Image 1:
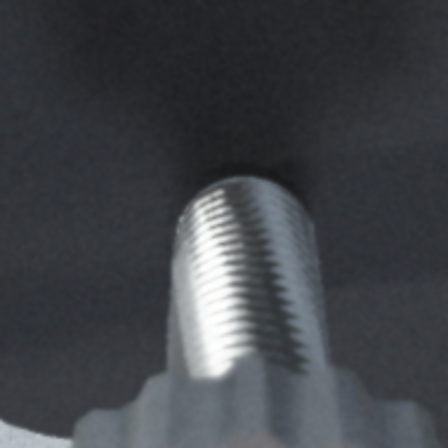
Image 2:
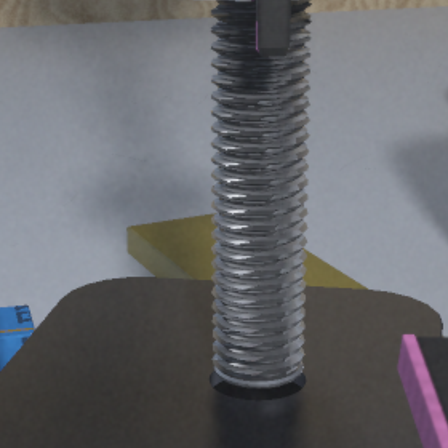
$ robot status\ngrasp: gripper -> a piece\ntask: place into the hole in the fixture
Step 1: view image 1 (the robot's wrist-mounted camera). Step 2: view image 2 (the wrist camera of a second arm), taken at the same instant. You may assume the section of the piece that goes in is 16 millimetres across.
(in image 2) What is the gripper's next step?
It's lined up and straight, so slide it straight in.
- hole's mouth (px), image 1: [240, 234]
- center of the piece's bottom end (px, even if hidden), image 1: [244, 240]
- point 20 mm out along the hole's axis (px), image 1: [242, 312]
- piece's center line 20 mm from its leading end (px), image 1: [247, 319]
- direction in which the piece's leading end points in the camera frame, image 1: [0.00, -0.57, 0.82]
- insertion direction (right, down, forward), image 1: [0.00, -0.57, 0.82]
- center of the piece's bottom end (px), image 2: [258, 370]
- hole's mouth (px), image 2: [257, 379]
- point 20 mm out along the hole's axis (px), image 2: [258, 271]
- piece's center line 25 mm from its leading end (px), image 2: [259, 233]
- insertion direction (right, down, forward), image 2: [0.04, 0.91, 0.42]
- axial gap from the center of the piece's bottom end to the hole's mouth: 1.5 mm
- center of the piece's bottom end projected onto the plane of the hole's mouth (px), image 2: [257, 378]
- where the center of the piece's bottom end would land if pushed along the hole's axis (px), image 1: [244, 235]
